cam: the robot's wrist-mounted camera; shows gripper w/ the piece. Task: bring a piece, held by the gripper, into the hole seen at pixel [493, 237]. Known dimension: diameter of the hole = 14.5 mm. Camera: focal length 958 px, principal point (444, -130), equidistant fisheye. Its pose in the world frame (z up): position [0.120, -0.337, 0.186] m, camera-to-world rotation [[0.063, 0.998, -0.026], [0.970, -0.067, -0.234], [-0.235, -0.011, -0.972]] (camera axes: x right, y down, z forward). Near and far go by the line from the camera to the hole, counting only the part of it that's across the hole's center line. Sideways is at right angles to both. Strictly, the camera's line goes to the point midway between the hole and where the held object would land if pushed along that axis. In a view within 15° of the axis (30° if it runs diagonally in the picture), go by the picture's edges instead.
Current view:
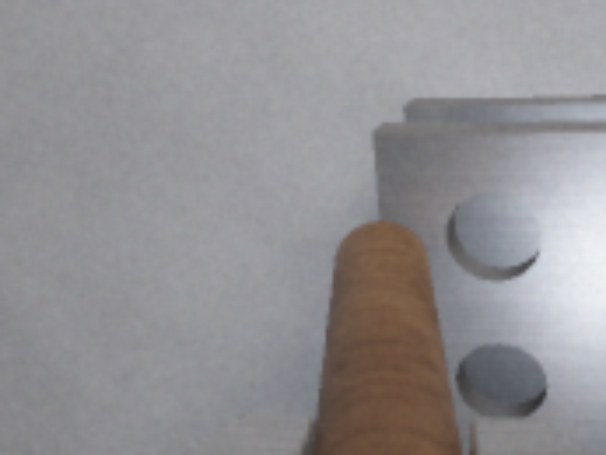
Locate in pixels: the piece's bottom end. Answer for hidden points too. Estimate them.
(381, 260)

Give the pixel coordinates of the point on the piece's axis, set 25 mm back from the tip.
(383, 324)

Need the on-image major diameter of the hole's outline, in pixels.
97

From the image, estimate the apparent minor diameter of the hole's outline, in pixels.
87

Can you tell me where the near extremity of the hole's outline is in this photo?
(518, 200)

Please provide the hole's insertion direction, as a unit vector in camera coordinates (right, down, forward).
[0.24, 0.01, 0.97]

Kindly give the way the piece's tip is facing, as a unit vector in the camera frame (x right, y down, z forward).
[-0.07, 0.06, 1.00]

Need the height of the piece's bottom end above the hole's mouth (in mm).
2

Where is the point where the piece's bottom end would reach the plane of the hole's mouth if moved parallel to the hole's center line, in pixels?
(385, 256)

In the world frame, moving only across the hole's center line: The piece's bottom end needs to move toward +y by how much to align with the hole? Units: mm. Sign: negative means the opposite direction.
17

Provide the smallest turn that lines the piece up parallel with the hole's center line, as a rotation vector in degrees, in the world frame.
[18, 2, 0]

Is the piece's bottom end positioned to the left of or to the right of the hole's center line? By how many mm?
12 mm left

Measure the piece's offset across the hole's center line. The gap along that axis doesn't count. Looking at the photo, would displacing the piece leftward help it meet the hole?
No

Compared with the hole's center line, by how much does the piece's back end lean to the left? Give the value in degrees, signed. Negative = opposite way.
-13

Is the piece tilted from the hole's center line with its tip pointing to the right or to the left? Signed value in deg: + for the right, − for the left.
-13

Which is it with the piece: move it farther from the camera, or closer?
Move it closer to the camera, 13 mm.

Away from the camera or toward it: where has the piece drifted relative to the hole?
Away from it

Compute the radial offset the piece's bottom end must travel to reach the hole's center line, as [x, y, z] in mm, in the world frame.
[-3.7, 17.1, 0.0]

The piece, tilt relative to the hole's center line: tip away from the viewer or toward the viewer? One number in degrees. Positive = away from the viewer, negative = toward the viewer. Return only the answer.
12
